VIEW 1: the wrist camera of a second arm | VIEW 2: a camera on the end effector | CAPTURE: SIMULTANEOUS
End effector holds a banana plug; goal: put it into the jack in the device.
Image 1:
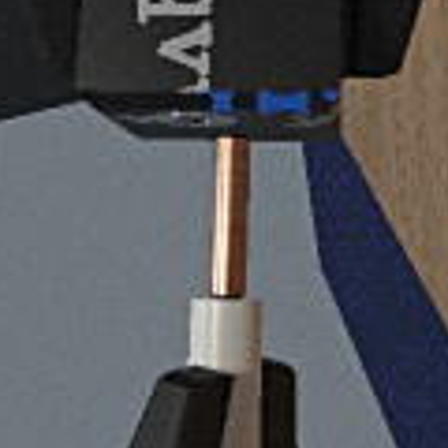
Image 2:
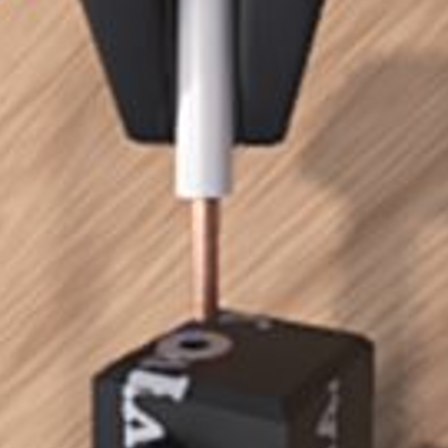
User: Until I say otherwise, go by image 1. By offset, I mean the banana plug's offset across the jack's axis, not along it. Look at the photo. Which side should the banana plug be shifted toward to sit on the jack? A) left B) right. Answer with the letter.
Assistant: A

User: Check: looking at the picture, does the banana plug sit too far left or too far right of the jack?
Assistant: Too far right

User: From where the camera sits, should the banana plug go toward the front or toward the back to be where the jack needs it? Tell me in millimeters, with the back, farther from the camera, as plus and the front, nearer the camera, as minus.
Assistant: +1.9 mm
